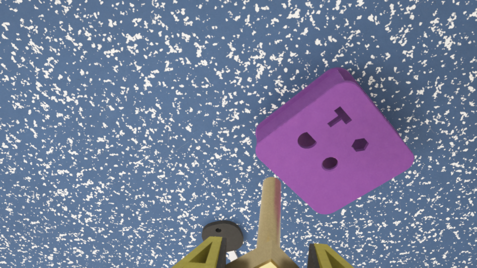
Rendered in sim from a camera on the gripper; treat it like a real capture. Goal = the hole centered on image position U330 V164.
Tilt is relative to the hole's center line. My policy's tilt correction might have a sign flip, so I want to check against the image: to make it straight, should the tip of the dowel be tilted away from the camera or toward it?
The tip should be tilted toward the camera.

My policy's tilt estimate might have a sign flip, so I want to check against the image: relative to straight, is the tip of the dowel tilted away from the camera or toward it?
The tip is tilted away from the camera.

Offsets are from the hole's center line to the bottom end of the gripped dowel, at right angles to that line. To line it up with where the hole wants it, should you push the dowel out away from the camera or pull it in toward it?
Push out

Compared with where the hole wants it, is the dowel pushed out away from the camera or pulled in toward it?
Pulled in

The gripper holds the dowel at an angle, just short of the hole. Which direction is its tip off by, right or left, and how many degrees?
Right, 3 degrees

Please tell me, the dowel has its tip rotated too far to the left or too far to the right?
Too far to the right.
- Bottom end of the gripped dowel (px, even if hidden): [271, 183]
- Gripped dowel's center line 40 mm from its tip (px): [267, 255]
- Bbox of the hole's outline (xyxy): [322, 157, 338, 170]
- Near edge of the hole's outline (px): [329, 158]
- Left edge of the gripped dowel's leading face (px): [264, 184]
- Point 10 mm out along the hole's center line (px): [334, 176]
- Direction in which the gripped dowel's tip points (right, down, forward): [0.12, -0.44, 0.89]
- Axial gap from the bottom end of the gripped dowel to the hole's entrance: 32 mm
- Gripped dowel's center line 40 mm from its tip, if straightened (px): [277, 263]
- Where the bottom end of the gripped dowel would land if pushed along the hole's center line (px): [269, 142]
